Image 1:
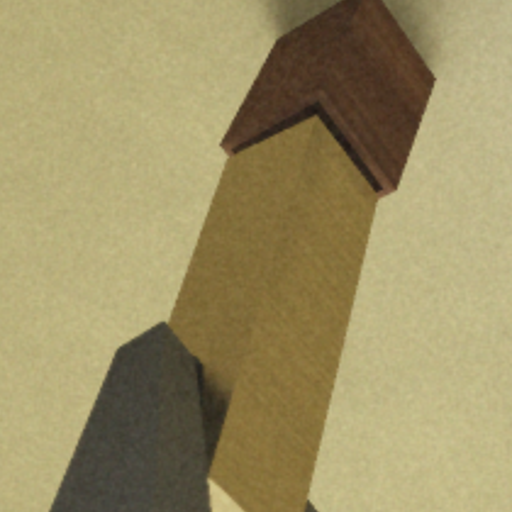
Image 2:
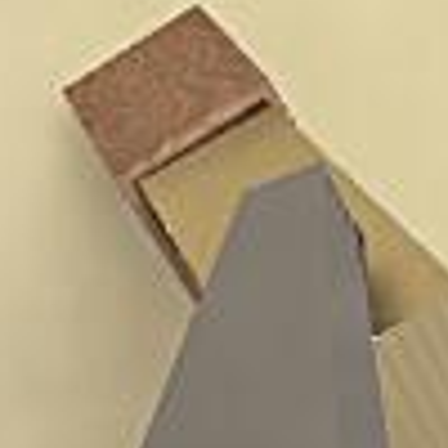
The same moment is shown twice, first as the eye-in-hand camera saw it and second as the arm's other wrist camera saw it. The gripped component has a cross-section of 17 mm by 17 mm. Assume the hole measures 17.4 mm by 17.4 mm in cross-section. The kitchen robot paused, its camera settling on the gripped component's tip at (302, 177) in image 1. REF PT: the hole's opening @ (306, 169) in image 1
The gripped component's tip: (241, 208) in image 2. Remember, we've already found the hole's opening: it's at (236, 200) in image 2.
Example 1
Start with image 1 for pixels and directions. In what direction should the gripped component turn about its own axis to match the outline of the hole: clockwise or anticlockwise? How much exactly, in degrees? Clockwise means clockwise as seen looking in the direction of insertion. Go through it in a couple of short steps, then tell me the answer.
Across its tip, its midline runs from (270, 136) to (333, 215)
Matched to the hole, that would run from (268, 138) to (335, 214)
So it's rolled about 3° clockwise
Answer: Anticlockwise, 3°
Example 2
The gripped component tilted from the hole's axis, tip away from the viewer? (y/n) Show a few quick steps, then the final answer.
If it were straight, the gripped component would be seen about 36° from end-on
It's seen about 40° from end-on
Its tail end leans 40 - 36 = 4° away from the viewer, so its tip points toward the viewer
Answer: No
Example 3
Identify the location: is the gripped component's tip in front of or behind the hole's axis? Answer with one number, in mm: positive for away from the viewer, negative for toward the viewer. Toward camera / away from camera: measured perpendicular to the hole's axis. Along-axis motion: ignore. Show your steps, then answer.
Image 1: tip at (302, 177), hole at (306, 169)
Image 2: tip at (241, 208), hole at (236, 200)
Let g be the gap along the axis, d the offset away from image 1's camera, and s the offset to the right in image 1
s ≈ 0.0 mm
In image 1 it looks 1.4 mm out along the axis: 0.59 g + 0.81 d = 1.4
In image 2 it looks 1.0 mm out along the axis: 0.41 g - 0.43 d - 0.8 s = 1.0
Solving: g = 2.4 mm, d = 0.0 mm
Answer: 0.0
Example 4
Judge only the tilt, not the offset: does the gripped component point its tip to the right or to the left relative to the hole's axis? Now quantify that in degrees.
Left, 5°
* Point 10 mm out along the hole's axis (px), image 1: (290, 205)
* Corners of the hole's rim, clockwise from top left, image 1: (230, 149), (318, 100), (383, 189), (295, 231)
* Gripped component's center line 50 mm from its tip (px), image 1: (231, 418)
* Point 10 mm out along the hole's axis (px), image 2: (259, 231)
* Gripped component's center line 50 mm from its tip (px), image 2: (356, 351)
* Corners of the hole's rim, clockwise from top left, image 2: (131, 182), (265, 96), (338, 218), (208, 302)
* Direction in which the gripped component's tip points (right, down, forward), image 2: [-0.27, -0.30, 0.91]
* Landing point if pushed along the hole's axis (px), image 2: (236, 201)
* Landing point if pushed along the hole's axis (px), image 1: (306, 168)
